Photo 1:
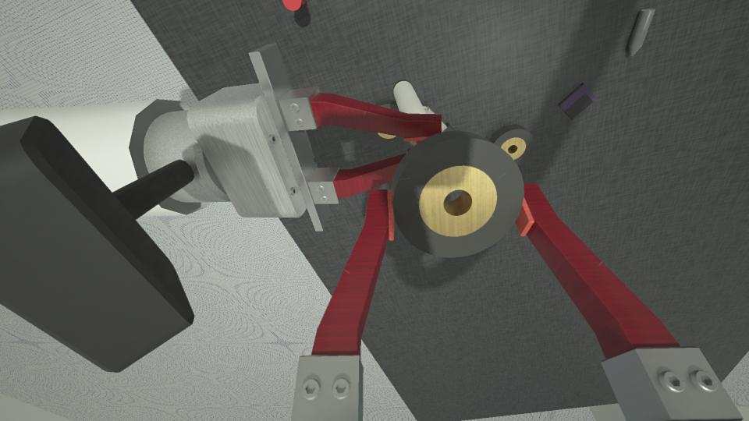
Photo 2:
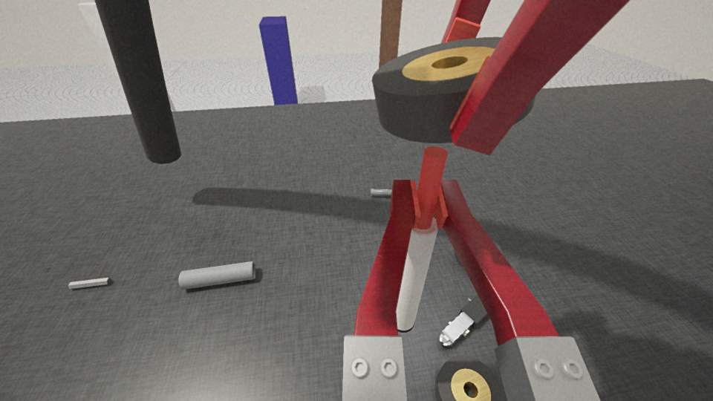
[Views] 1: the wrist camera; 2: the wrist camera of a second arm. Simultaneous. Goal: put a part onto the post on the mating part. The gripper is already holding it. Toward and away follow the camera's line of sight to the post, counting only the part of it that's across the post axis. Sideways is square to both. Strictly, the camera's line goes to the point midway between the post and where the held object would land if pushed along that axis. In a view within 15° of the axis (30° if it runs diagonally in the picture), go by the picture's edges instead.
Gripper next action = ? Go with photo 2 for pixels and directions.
Swing the part's tail end 12 degrees right and 5 degrees to the far side, pivoting on its leading end. Move the part 1.9 mm left and 3.5 mm to the near side. Then slide it straight on.
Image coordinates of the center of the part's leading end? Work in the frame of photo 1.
[449, 189]
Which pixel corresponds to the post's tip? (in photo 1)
[435, 166]
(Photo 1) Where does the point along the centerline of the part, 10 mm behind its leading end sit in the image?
[454, 198]
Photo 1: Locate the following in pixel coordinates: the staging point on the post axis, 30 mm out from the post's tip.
[450, 203]
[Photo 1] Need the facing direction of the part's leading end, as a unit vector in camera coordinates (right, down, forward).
[0.01, -0.42, 0.91]
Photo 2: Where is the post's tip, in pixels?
[435, 151]
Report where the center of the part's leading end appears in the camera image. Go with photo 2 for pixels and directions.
[450, 107]
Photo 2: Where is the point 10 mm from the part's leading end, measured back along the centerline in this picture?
[449, 78]
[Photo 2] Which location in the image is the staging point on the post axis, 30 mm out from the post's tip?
[452, 68]
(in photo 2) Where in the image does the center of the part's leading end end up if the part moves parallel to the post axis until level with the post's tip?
[441, 148]
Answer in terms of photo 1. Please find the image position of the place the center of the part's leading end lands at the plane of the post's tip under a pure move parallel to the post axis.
[441, 170]
